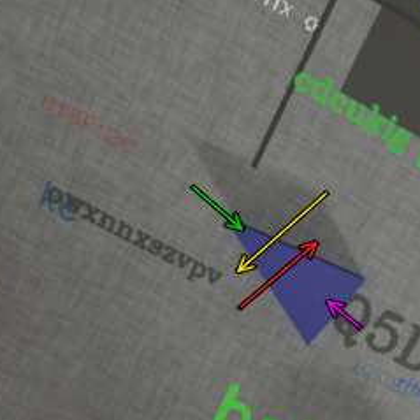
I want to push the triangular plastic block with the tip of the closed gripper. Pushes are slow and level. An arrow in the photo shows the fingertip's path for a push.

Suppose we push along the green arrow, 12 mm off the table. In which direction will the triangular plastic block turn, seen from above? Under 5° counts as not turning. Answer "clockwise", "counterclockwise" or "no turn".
no turn
